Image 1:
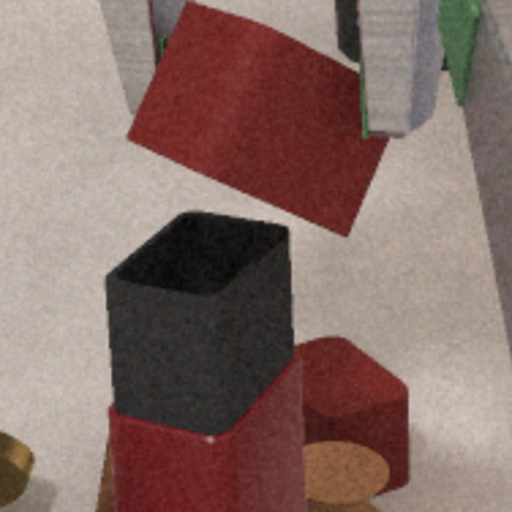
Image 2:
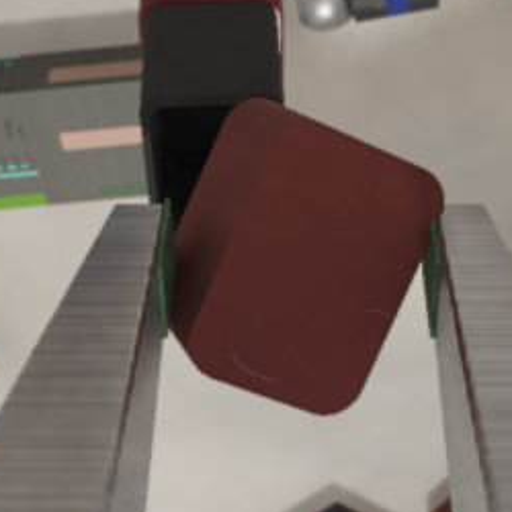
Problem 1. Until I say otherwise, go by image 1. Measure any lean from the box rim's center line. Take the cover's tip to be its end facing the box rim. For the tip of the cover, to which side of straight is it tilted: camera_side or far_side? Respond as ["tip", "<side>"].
["tip", "camera_side"]
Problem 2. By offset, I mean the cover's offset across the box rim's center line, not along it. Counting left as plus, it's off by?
-6.7 mm
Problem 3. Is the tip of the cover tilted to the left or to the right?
The tip is tilted to the left.
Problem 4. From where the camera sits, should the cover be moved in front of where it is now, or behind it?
behind
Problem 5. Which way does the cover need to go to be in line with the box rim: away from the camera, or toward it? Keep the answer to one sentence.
It needs to go away from the camera.
